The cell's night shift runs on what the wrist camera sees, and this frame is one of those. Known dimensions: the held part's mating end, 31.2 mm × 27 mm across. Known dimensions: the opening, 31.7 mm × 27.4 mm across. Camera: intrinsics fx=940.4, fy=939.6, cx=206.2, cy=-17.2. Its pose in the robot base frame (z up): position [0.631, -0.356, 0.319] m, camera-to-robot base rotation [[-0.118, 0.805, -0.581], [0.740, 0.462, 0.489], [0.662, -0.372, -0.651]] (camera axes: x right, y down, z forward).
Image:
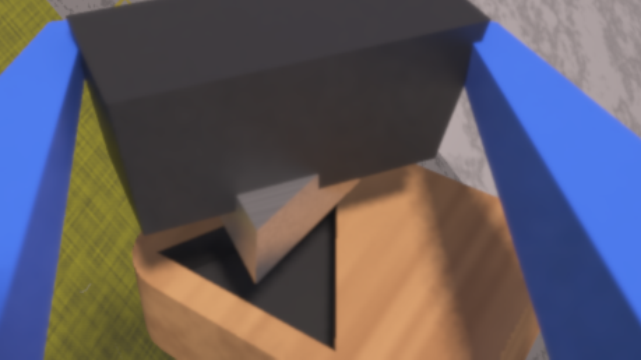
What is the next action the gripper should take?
Swing the held part's tail end 5° left and 4° toward the camera, pivoting on its leading end. Turn it 32° counterclockwise, as seen from its tail end. Move the held part 2.4 mm toward the camera. Then slide it straight in.

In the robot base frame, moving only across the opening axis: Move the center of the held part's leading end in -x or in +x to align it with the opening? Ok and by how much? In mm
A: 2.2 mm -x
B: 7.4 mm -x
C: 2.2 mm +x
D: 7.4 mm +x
C

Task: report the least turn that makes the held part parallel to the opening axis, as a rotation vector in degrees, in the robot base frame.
[4, 2, 5]

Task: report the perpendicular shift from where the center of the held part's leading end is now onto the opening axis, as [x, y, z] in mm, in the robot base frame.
[2.2, -0.3, 0.8]

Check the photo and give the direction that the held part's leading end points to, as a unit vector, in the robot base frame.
[0.41, 0.64, -0.65]
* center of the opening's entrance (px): [275, 256]
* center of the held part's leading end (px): [270, 194]
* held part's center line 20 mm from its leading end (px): [274, 82]
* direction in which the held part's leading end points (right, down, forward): [0.00, 0.87, 0.50]
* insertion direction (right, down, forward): [0.09, 0.83, 0.55]
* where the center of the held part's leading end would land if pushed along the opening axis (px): [274, 243]
